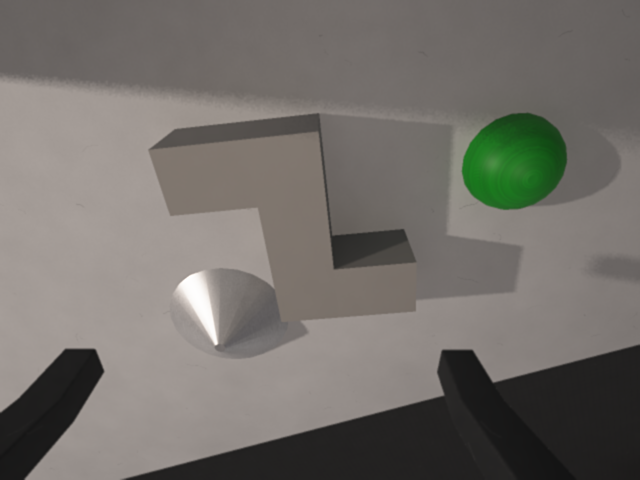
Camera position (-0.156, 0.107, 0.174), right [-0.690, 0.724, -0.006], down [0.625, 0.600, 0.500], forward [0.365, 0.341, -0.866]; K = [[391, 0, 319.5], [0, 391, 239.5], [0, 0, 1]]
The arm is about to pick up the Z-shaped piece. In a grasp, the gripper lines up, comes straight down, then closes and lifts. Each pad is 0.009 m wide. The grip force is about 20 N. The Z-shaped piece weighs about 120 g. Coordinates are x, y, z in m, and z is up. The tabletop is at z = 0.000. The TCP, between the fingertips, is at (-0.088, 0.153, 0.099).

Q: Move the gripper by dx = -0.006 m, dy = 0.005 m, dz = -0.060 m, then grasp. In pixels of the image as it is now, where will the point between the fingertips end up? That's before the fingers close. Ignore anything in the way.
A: (306, 245)

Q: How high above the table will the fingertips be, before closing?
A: 0.040 m

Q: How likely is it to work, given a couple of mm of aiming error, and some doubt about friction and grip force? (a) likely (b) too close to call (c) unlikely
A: c
